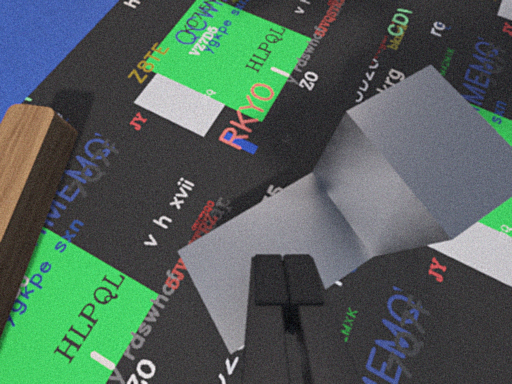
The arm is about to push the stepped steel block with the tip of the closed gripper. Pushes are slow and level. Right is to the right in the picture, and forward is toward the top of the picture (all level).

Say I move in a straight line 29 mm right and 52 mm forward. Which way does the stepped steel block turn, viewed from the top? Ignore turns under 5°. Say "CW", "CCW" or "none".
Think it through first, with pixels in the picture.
The push goes from (281, 269) to (353, 128).
In the picture, it goes mostly up.
The center of mass is at (349, 206). Projected to the push's height, it's at (375, 186).
The push's line passes left of the center of mass.
Pushing up, left of the center of mass, turns it clockwise.
Answer: CW

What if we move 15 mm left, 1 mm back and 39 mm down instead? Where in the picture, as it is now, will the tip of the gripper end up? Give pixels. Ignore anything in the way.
(240, 274)

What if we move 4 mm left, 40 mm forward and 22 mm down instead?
(263, 178)
